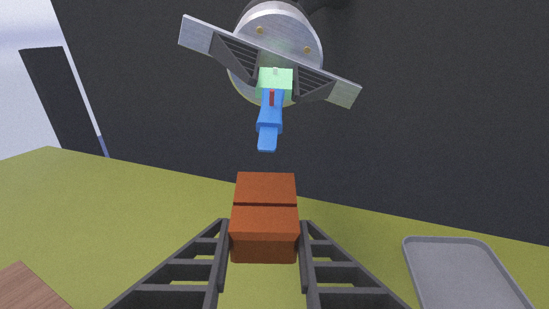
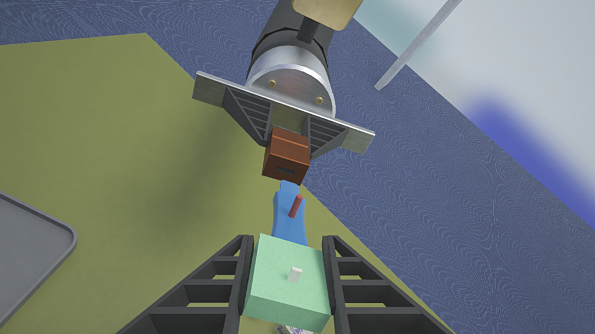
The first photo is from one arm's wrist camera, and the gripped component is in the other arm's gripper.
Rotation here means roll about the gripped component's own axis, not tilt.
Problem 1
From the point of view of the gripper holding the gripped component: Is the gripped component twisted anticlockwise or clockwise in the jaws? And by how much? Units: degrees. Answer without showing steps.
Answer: Clockwise, 19 degrees

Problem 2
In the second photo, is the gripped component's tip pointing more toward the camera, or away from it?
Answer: Away

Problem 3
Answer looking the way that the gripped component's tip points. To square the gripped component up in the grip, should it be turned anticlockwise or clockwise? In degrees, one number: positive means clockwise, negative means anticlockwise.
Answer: -19
